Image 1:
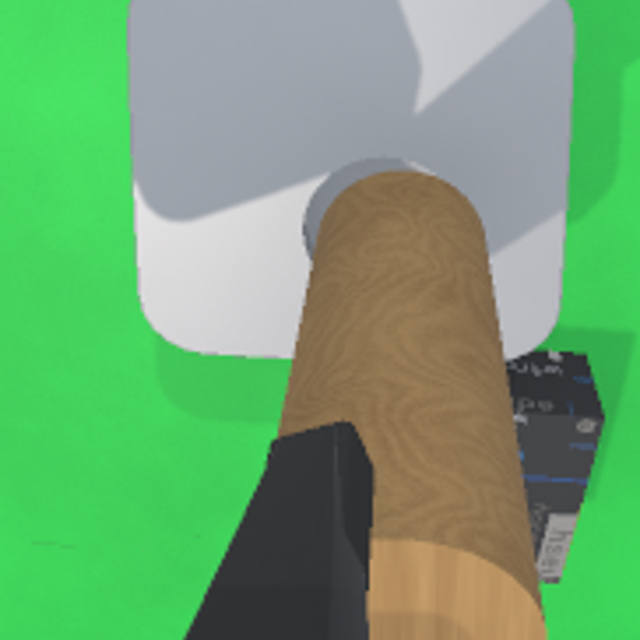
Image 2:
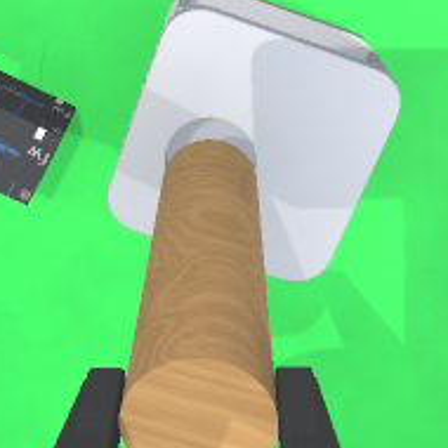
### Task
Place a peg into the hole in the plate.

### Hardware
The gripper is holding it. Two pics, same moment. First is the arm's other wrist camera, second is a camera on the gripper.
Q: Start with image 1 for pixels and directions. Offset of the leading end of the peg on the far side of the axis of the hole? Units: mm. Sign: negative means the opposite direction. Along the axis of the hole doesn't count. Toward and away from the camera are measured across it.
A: -1
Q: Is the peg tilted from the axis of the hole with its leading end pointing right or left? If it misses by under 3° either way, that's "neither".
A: neither
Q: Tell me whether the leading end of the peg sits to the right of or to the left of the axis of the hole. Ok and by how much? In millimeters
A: 3 mm right
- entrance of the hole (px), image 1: (384,232)
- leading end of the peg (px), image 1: (401,247)
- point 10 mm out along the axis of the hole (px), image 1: (382,255)
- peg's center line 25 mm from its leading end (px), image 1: (399,316)
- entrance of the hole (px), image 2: (210,160)
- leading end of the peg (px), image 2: (209,183)
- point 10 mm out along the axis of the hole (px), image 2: (209,174)
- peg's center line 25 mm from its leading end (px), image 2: (207,225)
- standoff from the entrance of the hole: 9 mm
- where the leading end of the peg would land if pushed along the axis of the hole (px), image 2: (210,169)
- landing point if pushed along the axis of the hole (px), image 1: (401,226)
